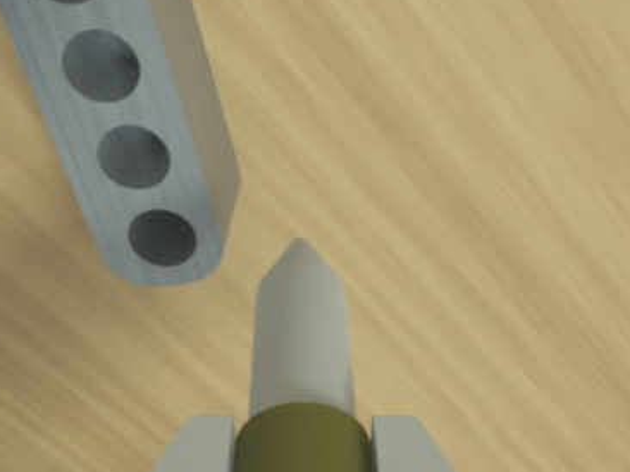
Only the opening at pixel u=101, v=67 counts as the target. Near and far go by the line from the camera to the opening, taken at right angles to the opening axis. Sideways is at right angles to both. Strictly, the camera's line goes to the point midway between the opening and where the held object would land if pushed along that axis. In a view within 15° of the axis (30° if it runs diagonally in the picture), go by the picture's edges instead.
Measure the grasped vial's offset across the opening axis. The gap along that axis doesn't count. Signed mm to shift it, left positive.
43.3 mm
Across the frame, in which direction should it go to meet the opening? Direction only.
left
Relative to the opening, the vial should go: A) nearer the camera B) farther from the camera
A
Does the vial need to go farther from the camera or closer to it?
Closer to the camera, by 2.9 mm.
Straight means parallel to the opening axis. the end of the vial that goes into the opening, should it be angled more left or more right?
right
